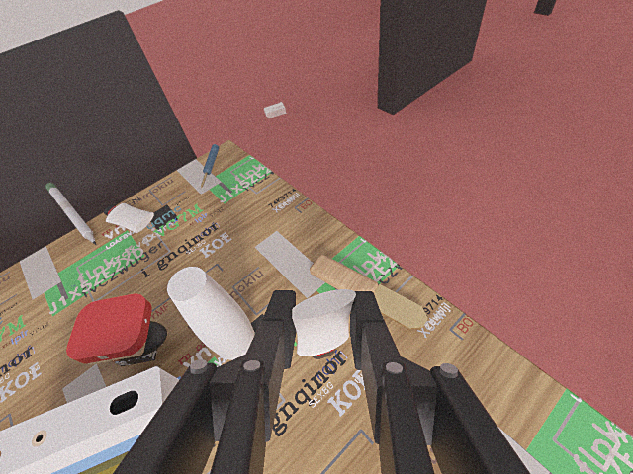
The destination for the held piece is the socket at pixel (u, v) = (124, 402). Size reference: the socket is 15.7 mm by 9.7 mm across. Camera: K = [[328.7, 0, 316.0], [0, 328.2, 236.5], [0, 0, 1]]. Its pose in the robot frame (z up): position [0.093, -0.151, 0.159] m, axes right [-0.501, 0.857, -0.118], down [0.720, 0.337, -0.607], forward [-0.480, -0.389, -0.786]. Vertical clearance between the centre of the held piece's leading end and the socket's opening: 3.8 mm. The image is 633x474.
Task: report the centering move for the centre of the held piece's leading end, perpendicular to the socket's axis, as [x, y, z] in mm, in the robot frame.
[74.1, -82.6, 0.0]
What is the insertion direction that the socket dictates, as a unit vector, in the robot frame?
[0.00, 0.00, -1.00]
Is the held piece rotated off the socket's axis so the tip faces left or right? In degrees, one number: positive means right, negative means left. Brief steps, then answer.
Tip at [323, 350]
50 mm back along its center line: [323, 309]
If it were straight, that would be at [311, 311]
The difference has a component of 12.4 px right
At about 2.36 px/mm, that's 12.4 / 2.36 = 5.3 mm
Its tail end leans asin(5.3 / 50) = 6° that way, so its tip points left
=> -6
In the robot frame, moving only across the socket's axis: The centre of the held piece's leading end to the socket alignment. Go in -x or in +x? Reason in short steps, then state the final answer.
Move right ≈ -108.7 mm, along [-0.50, 0.86, 0.00]
Move down in the image ≈ 22.3 mm, along [0.86, 0.50, 0.00]
x: -108.7 × -0.5 + 22.3 × 0.86 = 73.5 mm
=> +x
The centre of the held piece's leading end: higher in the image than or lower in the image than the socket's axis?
higher
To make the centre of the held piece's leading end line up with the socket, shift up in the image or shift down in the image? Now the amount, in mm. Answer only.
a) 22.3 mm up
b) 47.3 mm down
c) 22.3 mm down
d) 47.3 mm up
c
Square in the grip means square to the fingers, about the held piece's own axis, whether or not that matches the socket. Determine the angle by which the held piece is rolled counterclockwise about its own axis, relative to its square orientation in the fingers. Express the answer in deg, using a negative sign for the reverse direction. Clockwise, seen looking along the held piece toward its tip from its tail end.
21
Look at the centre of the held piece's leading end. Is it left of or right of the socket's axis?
right
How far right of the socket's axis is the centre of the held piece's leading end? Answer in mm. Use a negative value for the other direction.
108.7
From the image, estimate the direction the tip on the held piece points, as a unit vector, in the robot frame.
[0.06, -0.09, -0.99]
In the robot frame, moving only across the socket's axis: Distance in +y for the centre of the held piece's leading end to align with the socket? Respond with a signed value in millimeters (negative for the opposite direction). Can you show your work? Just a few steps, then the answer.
Move right ≈ -108.7 mm, along [-0.50, 0.86, 0.00]
Move down in the image ≈ 22.3 mm, along [0.86, 0.50, 0.00]
y: -108.7 × 0.86 + 22.3 × 0.5 = -82.3 mm
=> -82.3
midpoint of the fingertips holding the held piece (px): [323, 313]
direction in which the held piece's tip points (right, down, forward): [0.01, 0.62, 0.78]
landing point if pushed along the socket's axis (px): [323, 352]
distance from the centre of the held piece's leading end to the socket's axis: 110.9 mm
